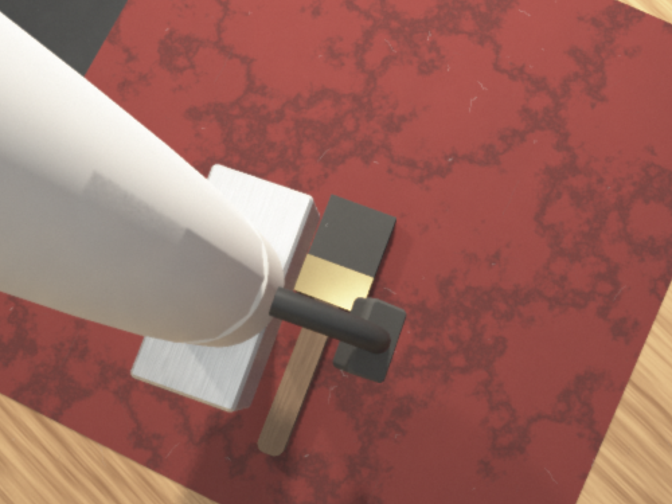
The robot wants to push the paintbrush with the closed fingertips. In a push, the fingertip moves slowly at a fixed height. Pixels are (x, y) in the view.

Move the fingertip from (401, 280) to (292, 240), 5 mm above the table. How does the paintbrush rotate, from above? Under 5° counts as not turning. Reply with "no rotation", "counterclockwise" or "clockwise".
counterclockwise
